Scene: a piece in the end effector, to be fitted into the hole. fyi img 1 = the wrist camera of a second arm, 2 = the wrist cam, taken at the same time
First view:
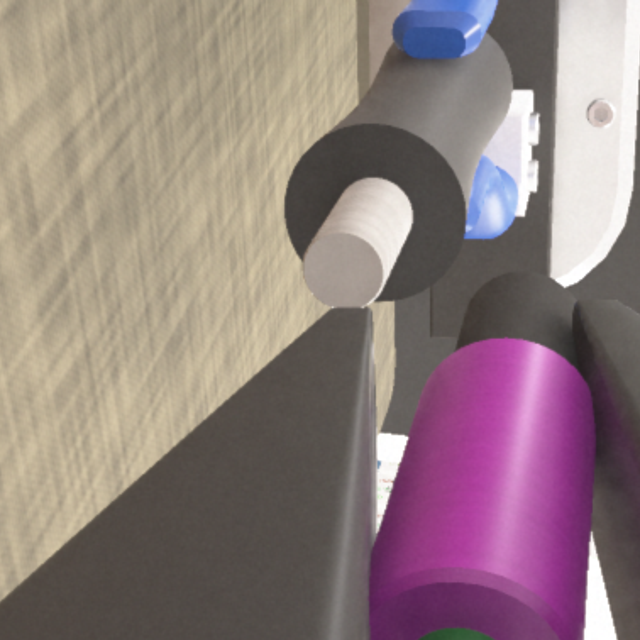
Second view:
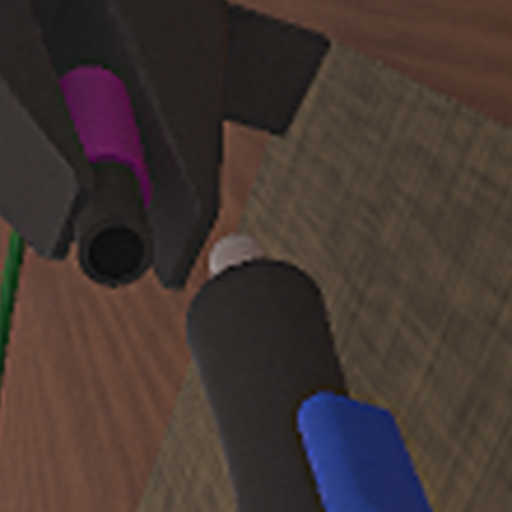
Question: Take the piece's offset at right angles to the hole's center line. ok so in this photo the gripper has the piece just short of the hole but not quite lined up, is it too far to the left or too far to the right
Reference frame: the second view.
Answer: too far to the right
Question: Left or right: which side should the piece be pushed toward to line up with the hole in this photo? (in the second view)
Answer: left
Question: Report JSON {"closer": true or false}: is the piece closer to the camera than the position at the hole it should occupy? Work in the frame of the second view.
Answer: {"closer": false}
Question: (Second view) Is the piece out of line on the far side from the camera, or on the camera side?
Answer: On the far side from the camera, 5.7 mm.
